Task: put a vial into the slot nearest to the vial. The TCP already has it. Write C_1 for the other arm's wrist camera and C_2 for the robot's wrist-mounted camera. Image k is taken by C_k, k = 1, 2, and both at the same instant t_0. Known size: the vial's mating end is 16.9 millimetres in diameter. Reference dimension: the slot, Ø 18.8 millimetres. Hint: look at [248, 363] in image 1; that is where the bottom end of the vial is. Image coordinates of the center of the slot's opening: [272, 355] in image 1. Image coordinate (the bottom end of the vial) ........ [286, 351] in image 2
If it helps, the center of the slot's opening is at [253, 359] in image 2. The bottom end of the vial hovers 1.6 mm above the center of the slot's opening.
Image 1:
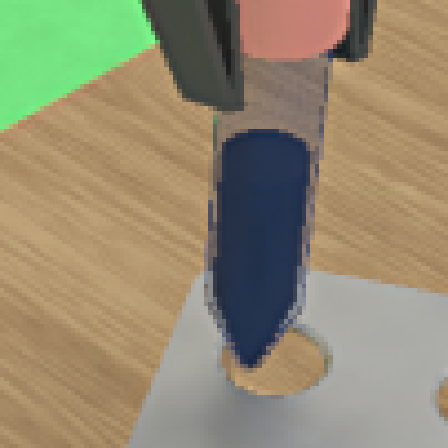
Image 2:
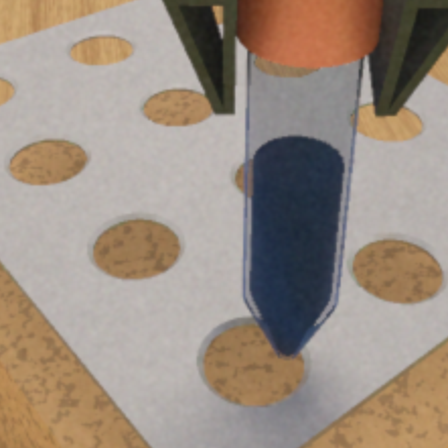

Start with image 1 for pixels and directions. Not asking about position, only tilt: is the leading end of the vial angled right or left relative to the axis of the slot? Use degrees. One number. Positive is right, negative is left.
0
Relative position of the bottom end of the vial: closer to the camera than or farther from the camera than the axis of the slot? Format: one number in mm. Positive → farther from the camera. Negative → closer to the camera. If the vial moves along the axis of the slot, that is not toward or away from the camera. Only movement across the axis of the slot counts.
-4.5
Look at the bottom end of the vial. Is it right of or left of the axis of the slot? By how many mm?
Left, 4.1 mm
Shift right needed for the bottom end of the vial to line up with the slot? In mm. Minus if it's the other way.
4.1
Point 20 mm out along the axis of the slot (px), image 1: [281, 266]
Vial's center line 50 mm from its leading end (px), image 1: [269, 118]
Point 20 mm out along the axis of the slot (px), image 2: [256, 280]
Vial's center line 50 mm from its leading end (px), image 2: [300, 127]
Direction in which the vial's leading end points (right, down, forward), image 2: [0.00, 0.84, 0.55]
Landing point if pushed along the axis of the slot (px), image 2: [286, 357]
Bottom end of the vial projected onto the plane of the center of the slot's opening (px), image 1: [248, 370]
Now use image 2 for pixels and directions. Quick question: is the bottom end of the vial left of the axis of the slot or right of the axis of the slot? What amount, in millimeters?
Right, 6.0 mm
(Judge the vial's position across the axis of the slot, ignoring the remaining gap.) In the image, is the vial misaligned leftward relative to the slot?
No
